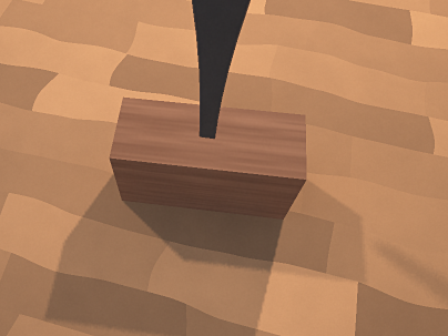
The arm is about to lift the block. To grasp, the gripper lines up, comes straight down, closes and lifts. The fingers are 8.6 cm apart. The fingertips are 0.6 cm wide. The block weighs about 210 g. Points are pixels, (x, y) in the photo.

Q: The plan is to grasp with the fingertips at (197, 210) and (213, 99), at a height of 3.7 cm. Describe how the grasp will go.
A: It's held firmly, and lifts cleanly.
